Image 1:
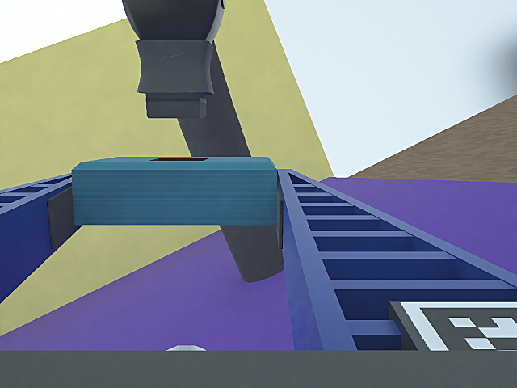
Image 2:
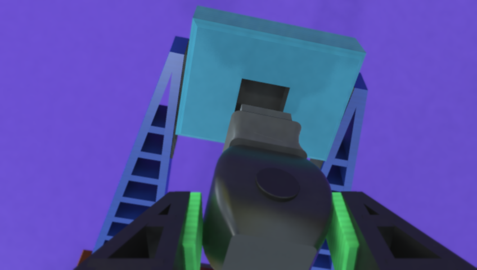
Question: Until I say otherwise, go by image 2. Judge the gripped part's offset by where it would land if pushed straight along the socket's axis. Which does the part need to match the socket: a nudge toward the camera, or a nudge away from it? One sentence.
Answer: It needs a nudge toward the camera.
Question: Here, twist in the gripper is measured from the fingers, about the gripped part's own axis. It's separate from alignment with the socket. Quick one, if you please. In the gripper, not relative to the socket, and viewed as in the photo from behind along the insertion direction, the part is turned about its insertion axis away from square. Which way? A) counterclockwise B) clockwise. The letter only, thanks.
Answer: B
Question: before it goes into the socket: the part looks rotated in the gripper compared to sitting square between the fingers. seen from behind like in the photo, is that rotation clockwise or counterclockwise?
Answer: clockwise
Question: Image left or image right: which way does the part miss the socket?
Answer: Image left
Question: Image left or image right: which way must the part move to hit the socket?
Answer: Image right
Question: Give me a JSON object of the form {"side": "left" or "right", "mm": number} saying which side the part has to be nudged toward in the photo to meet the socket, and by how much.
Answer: {"side": "right", "mm": 0.7}
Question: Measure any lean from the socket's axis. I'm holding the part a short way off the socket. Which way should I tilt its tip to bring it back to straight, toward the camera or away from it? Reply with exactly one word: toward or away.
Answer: away
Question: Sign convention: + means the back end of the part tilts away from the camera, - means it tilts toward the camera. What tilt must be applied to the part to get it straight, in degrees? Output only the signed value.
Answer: -2
